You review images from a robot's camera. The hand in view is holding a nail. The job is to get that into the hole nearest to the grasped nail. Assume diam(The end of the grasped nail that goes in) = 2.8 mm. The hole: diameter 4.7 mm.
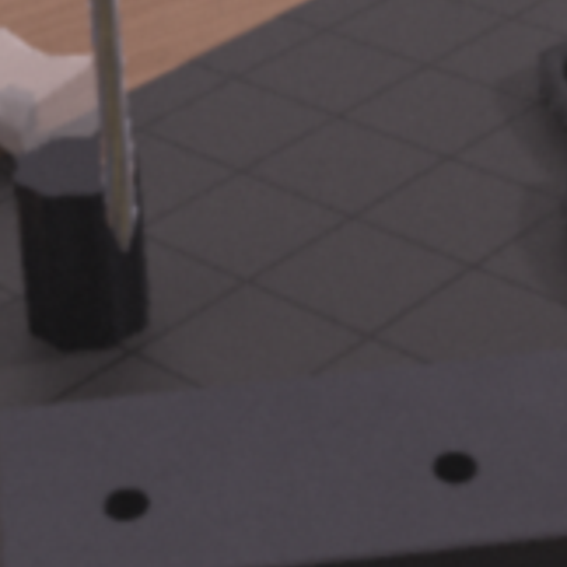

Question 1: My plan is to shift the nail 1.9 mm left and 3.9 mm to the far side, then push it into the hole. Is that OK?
Not yet. That move goes the wrong way. Move the nail 1.9 mm left and 3.9 mm to the near side. Then slide it straight in.
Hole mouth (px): (126, 504)
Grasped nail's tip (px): (124, 251)
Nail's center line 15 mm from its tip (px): (113, 120)
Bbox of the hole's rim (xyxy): [102, 487, 149, 521]
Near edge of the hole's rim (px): (127, 521)
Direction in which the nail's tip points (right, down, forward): [0.04, 0.89, 0.45]
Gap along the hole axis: 28.1 mm
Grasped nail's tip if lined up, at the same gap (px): (106, 279)
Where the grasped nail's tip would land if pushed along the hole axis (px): (143, 475)
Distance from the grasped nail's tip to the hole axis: 4.3 mm
